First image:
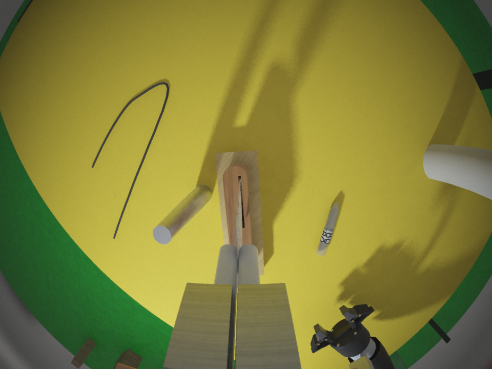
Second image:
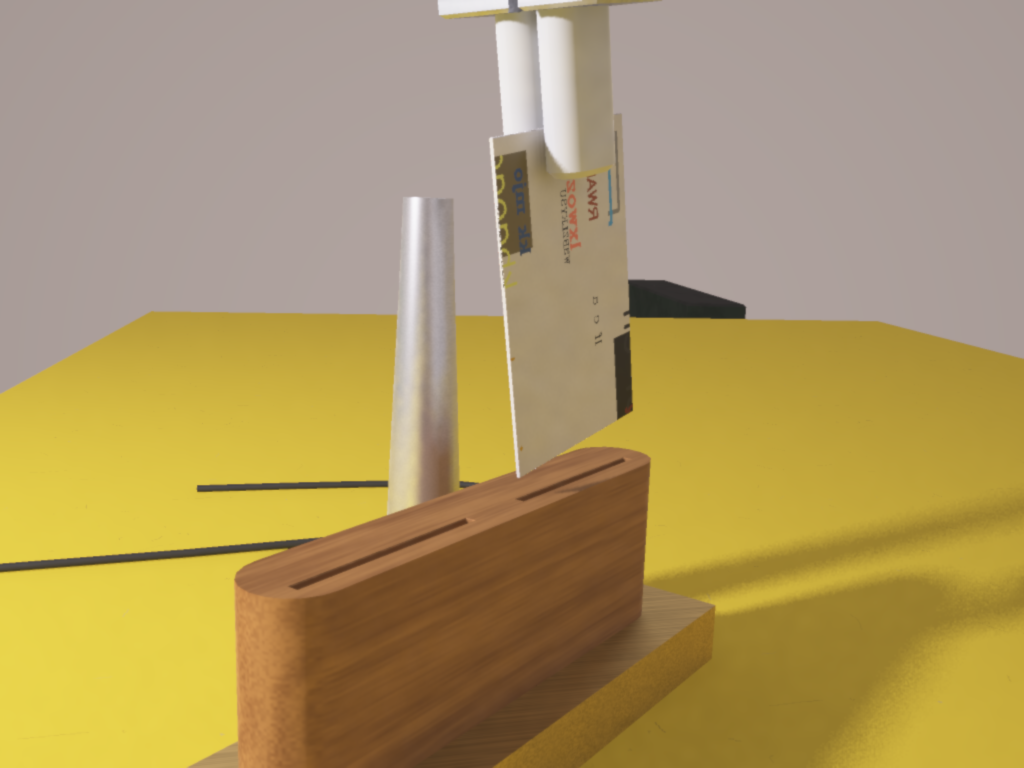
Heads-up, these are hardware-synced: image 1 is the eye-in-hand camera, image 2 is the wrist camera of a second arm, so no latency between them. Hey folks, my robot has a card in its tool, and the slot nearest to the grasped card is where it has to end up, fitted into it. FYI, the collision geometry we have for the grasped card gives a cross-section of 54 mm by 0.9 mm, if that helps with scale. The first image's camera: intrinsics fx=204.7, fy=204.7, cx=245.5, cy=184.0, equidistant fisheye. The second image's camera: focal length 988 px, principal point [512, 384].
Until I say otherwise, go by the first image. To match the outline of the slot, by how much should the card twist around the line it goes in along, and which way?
Anticlockwise, 3.1°.
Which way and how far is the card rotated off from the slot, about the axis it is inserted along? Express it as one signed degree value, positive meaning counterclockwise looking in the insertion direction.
-3.1°
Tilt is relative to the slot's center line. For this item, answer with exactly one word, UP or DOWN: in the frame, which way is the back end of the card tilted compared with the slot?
DOWN
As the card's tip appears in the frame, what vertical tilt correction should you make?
Tip tilted down
